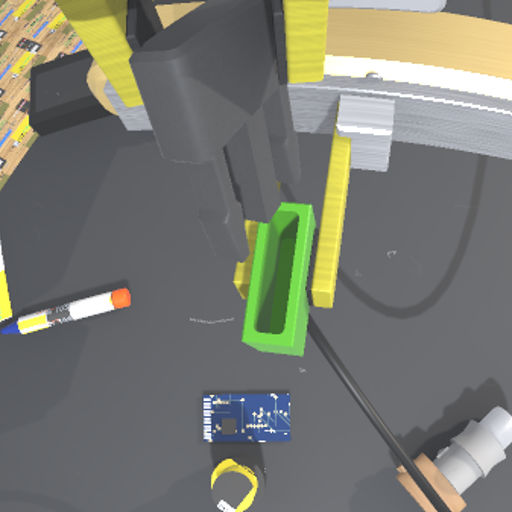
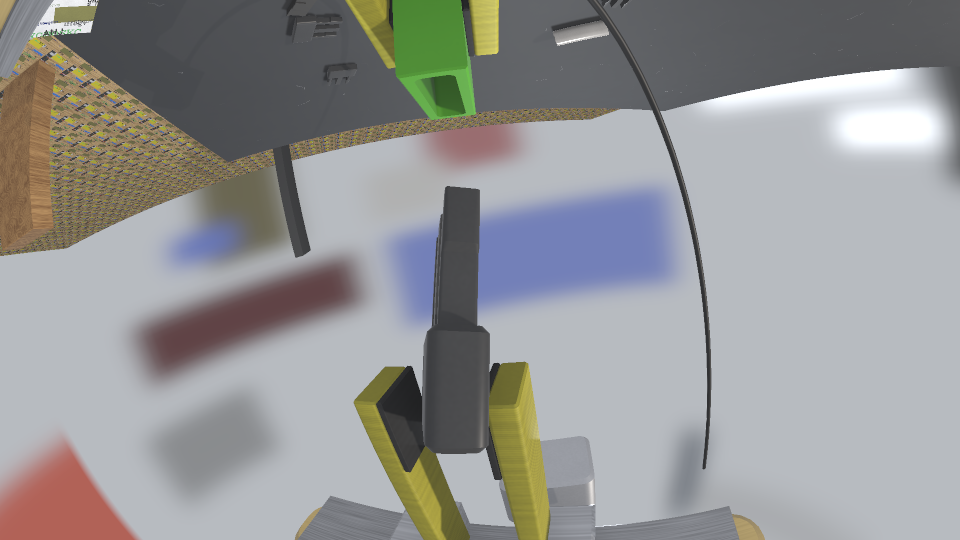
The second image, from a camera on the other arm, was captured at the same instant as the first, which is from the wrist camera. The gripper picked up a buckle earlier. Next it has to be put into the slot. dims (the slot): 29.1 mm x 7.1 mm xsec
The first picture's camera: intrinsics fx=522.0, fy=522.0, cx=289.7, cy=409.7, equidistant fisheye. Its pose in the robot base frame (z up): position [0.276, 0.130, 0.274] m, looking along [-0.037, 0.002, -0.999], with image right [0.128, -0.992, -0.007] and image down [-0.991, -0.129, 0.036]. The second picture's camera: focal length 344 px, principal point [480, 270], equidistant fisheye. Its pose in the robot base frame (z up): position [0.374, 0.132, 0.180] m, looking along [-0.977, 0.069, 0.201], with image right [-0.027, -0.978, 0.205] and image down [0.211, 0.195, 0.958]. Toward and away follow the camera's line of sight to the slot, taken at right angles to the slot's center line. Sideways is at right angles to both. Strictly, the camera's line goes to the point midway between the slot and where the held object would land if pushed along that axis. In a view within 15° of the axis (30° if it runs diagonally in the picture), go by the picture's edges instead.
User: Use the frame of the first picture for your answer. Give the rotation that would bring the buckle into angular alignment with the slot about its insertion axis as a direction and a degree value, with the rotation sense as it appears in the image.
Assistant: anticlockwise 13 deg
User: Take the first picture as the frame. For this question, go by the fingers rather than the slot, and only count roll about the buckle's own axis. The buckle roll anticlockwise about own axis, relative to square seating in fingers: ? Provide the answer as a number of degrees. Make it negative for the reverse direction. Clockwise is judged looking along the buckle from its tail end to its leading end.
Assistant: -28
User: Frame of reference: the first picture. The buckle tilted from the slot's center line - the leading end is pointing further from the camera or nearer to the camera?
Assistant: nearer
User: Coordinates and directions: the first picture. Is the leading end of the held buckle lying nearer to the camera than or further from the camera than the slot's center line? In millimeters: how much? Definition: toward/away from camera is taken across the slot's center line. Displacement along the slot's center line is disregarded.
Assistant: 3.7 mm further
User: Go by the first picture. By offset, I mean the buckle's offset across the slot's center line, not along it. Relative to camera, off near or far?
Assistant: Far
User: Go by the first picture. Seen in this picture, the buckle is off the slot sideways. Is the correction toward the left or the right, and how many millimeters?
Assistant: Toward the left, 2.6 mm
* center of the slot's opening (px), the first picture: [276, 270]
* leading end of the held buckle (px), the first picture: [260, 213]
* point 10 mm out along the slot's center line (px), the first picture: [269, 258]
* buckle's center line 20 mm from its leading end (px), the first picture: [240, 120]
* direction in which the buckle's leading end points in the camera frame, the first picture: [0.13, 0.47, 0.87]
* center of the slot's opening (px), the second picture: [444, 99]
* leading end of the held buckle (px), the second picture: [454, 219]
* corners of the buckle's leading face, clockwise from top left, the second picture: [445, 185], [480, 189], [460, 243], [436, 241]
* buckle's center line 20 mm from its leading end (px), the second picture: [450, 323]
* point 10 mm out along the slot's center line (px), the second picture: [448, 145]
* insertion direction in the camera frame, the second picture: [-0.10, -0.97, -0.21]
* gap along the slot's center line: 25.2 mm
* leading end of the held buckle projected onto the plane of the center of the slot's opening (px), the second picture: [442, 93]
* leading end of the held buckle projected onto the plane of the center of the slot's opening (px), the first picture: [279, 251]
